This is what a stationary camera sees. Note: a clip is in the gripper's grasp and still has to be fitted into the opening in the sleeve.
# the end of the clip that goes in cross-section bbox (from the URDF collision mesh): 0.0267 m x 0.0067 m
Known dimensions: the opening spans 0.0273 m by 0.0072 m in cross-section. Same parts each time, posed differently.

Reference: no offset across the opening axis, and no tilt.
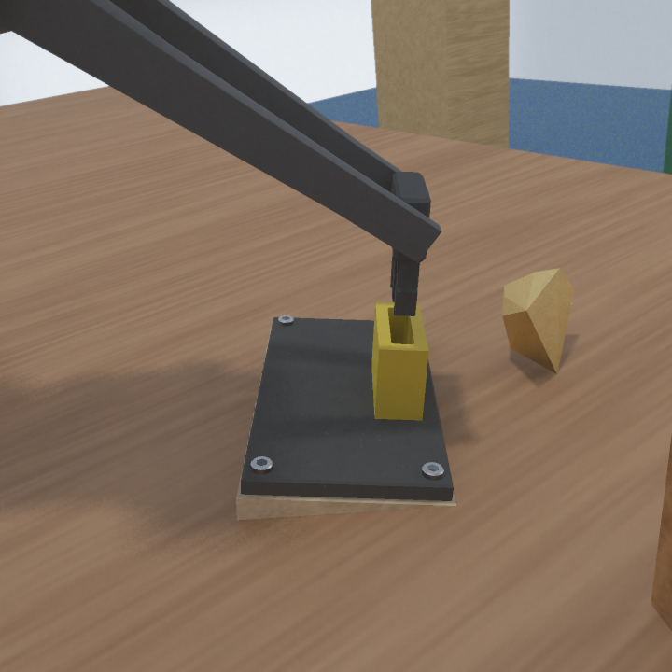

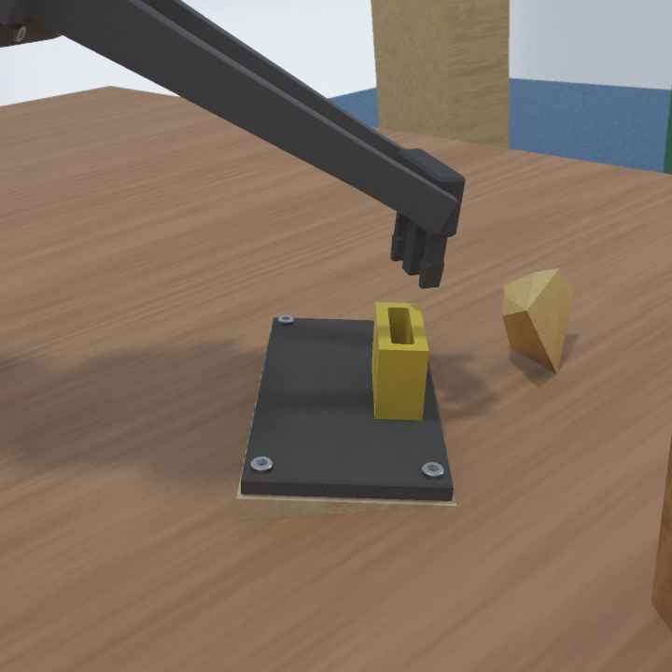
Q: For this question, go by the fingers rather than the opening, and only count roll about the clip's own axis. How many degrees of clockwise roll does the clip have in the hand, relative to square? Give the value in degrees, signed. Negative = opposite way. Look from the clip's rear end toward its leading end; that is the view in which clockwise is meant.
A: -23
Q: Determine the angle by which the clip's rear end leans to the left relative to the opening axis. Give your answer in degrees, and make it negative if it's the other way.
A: -4
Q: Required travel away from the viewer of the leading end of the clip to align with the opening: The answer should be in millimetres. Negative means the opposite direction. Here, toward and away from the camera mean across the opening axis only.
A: -15.7
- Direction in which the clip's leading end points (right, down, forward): [-0.09, 0.86, 0.50]
